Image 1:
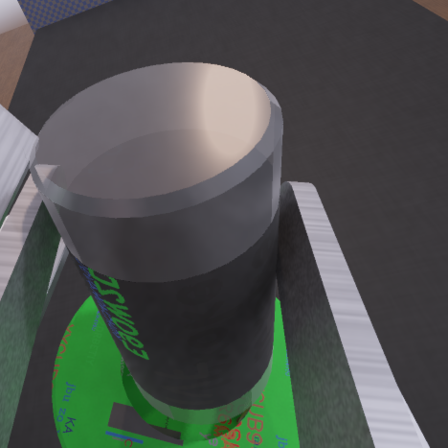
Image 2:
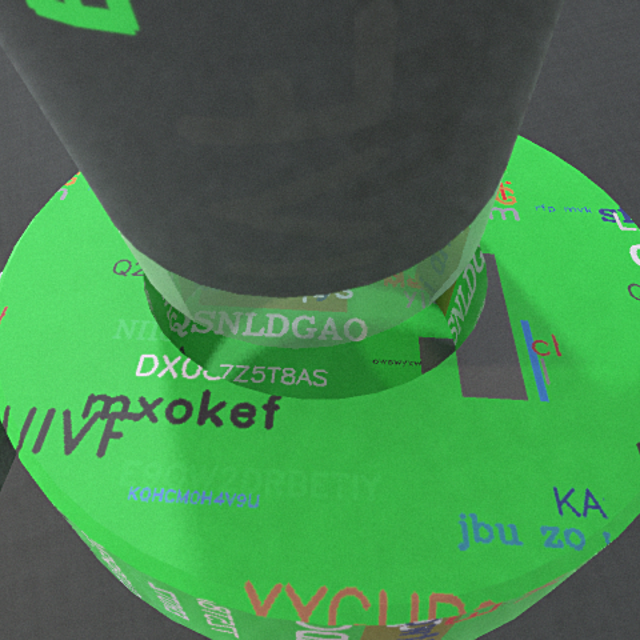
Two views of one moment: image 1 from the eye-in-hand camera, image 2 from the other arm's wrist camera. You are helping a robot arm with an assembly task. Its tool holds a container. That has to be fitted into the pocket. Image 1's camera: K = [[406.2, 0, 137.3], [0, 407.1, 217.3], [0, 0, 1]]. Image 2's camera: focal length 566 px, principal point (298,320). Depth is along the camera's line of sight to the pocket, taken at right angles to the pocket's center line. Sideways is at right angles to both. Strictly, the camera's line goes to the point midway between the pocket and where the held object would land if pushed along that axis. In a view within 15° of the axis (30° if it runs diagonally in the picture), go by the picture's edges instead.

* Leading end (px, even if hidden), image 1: (199,352)
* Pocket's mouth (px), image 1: (188,364)
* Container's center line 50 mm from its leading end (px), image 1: (179,263)
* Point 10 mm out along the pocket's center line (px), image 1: (191,354)
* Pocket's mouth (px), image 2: (314,255)
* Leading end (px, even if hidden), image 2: (305,193)
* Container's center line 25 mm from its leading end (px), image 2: (285,28)
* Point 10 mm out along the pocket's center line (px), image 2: (316,200)
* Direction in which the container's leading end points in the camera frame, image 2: [0.09, 0.45, 0.89]
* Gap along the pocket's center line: 9.2 mm
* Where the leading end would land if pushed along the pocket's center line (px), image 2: (304,243)
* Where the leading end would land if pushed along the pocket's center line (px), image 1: (196,361)
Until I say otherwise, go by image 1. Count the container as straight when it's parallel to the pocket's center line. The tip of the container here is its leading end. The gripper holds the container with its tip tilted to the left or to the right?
The tip is tilted to the right.
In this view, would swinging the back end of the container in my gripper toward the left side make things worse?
Yes
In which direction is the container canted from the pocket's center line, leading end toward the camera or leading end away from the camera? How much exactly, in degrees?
Toward, 2 deg
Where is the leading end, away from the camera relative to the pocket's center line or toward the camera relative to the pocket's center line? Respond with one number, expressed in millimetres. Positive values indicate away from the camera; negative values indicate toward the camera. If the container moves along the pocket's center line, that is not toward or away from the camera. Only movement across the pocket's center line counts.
2.0
